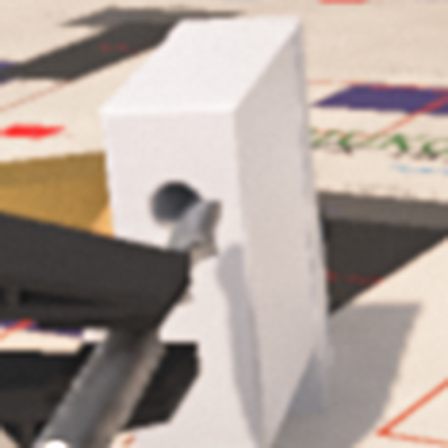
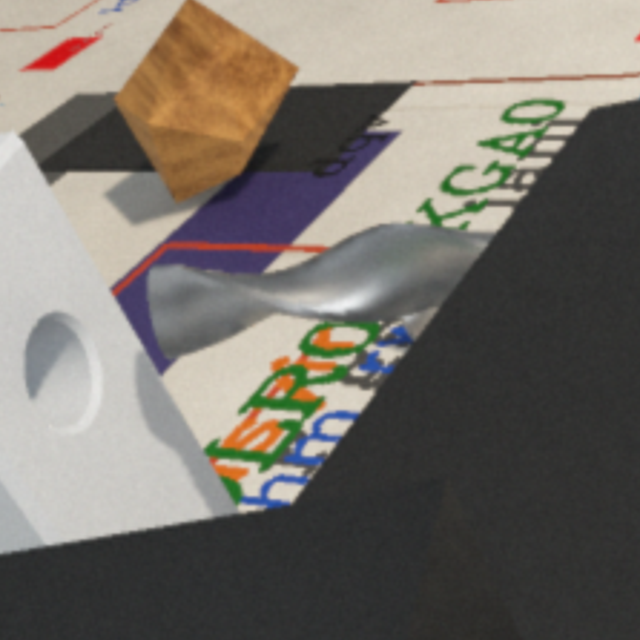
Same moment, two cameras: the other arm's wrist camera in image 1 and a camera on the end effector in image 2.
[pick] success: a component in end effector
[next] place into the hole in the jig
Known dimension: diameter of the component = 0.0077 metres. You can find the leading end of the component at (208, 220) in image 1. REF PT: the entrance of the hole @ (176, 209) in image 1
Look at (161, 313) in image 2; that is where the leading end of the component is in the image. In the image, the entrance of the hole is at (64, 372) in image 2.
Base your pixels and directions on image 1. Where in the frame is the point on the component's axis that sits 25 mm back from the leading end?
(173, 278)

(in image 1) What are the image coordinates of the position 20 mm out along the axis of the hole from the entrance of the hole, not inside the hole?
(147, 250)

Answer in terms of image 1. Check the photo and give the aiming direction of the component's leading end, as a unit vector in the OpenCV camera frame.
[0.18, -0.32, 0.93]

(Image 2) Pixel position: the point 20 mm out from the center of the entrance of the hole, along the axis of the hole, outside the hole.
(310, 323)

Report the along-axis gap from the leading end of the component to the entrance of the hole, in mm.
6 mm

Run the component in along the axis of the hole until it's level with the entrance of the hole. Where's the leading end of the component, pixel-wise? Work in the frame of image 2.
(96, 326)

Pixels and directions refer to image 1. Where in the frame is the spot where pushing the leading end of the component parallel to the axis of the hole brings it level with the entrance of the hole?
(215, 209)

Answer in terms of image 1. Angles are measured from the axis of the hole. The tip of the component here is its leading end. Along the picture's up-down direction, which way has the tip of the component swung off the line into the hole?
Upward

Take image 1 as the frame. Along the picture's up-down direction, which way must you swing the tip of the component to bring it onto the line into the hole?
Downward

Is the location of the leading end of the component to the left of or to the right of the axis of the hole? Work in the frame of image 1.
right

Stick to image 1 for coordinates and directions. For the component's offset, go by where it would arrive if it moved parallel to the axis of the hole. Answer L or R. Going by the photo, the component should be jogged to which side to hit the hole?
L
